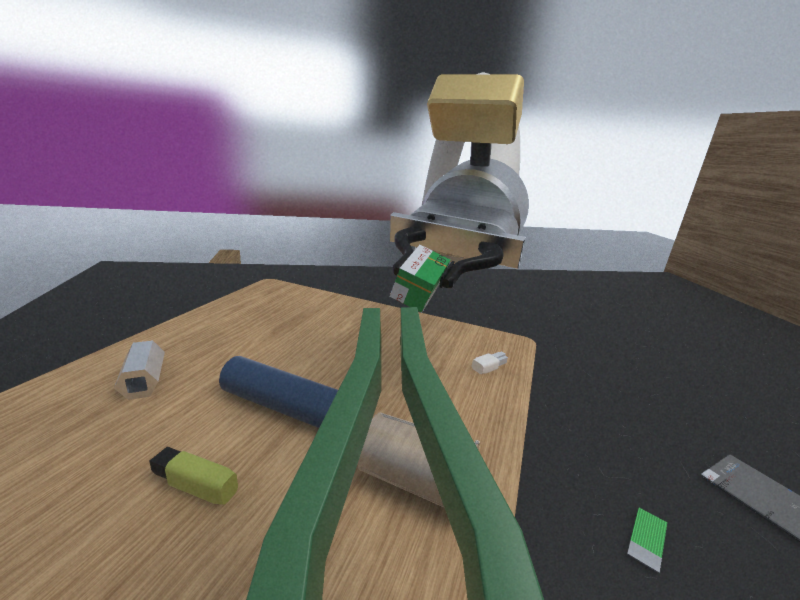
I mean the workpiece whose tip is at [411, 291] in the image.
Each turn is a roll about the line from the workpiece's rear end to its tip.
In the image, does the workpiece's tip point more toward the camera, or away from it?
toward
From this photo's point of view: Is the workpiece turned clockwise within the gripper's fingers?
yes
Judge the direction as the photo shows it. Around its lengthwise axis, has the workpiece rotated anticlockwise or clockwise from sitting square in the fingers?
clockwise
